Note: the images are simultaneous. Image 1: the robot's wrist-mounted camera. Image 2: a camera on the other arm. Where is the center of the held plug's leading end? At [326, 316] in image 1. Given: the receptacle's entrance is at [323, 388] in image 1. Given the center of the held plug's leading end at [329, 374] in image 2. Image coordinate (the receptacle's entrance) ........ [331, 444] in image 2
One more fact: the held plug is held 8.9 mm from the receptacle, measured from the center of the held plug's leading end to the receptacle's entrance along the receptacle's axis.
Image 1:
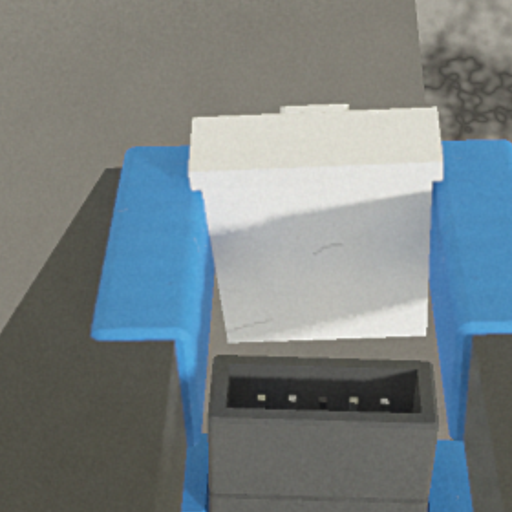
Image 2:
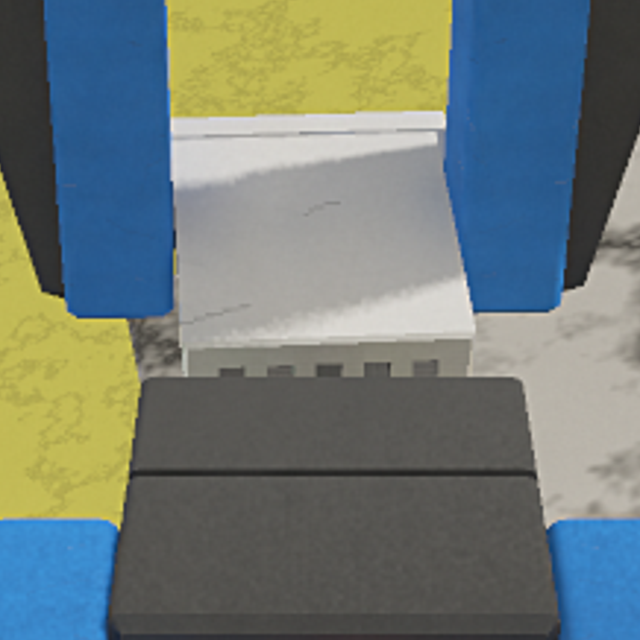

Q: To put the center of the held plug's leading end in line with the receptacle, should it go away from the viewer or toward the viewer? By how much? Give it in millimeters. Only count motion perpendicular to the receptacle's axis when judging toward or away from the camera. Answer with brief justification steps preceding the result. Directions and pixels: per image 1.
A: Image 1: leading end at [326, 316], receptacle at [323, 388]
Image 2: leading end at [329, 374], receptacle at [331, 444]
Let g be the gap along the axis, d the offset away from image 1's camera, and s the offset to the right in image 1
s ≈ -0.1 mm
In image 1 it looks 6.6 mm out along the axis: 0.71 g + 0.7 d = 6.6
In image 2 it looks 4.3 mm out along the axis: 0.52 g - 0.85 d + 0.03 s = 4.3
Solving: g = 8.9 mm, d = 0.4 mm
Answer: 0.4 mm toward
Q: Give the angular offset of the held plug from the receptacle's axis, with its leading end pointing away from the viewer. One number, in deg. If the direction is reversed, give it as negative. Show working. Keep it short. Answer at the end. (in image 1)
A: Leading end at [326, 316]
20 mm back along its center line: [316, 167]
If it were straight, that would be at [337, 134]
The difference has a component of 28.7 px toward the viewer
At about 6.83 px/mm, that's 28.7 / 6.83 = 4.2 mm
Its rear end leans asin(4.2 / 20) = 12° that way, so its leading end points away from the viewer
Answer: 12
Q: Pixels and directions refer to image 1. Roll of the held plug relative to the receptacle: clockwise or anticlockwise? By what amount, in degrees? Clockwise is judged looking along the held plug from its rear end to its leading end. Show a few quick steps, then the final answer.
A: Across its leading end, its midline runs from [229, 320] to [424, 313]
Matched to the receptacle, that would run from [229, 319] to [424, 314]
So it's rolled about 1° anticlockwise
Answer: 1° anticlockwise
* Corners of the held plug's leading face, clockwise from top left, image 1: [230, 297], [422, 289], [426, 337], [228, 344]
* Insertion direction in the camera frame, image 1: [-0.04, 0.78, 0.62]
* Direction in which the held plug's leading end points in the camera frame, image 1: [0.05, 0.64, 0.77]
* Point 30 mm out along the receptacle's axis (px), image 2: [330, 220]
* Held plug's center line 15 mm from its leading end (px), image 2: [310, 224]
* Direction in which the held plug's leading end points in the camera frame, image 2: [0.08, 0.77, -0.63]
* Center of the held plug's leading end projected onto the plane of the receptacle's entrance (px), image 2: [329, 449]
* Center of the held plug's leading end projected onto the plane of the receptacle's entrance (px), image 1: [322, 385]
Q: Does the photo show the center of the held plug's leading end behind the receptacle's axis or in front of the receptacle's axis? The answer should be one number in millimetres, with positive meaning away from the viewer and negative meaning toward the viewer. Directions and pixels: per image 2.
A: 0.3
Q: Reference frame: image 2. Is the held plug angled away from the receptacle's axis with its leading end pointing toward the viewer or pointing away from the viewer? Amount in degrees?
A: 12° away
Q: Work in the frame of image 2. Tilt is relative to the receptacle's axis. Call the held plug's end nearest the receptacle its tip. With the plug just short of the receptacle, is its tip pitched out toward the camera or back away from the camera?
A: Back away from the camera
